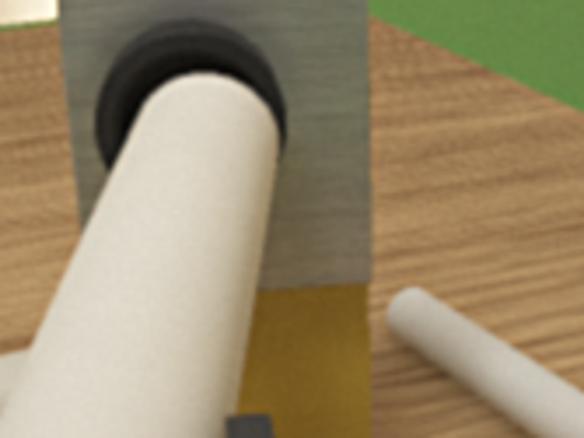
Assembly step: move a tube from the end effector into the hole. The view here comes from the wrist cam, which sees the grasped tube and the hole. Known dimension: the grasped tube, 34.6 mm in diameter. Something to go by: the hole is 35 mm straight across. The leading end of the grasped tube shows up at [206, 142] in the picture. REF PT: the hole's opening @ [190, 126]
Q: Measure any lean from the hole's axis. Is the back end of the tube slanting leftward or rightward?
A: It slants leftward.
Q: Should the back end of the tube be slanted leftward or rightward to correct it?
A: It should be slanted rightward.
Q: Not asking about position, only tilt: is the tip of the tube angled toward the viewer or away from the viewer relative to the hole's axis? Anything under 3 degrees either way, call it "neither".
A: Toward
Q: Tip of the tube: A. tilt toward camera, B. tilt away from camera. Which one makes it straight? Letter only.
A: B
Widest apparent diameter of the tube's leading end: 143 px
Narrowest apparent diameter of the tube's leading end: 129 px
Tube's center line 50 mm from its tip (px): [174, 246]
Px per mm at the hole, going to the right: 4.0
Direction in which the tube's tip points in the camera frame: [0.09, -0.45, 0.89]
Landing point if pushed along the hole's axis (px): [206, 131]
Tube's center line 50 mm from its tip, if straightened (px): [211, 218]
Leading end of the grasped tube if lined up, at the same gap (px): [190, 137]
